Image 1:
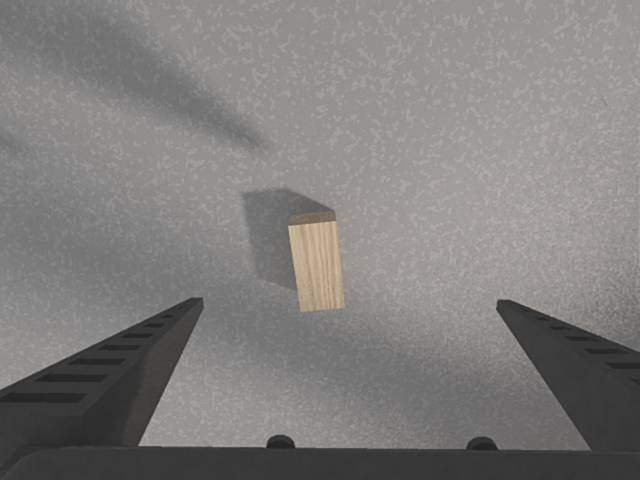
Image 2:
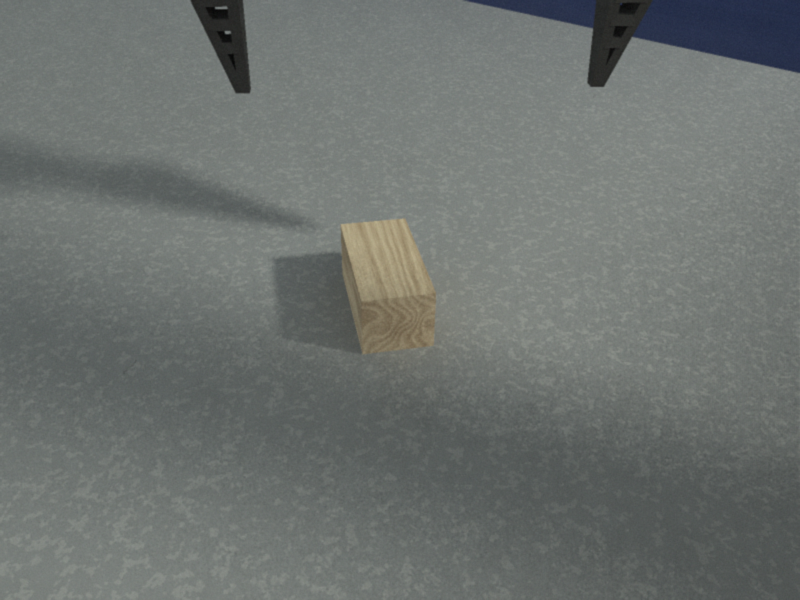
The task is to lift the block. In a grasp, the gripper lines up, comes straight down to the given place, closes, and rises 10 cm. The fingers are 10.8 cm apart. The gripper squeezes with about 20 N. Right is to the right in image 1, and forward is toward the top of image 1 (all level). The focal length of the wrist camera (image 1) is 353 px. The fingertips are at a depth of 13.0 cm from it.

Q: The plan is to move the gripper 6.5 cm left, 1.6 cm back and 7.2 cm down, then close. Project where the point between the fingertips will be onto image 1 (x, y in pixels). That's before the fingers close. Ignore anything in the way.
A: [227, 265]

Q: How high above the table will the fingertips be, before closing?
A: 0.6 cm

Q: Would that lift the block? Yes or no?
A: No

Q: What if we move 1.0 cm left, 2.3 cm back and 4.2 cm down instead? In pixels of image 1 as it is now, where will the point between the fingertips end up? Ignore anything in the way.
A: [322, 302]

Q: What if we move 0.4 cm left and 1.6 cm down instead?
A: [335, 284]

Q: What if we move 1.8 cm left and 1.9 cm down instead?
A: [302, 281]

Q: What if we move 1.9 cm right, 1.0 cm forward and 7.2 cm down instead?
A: [374, 224]

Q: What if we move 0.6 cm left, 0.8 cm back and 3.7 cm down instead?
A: [331, 280]

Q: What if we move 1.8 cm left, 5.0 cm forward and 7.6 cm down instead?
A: [308, 149]

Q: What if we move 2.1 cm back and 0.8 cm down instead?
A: [346, 339]
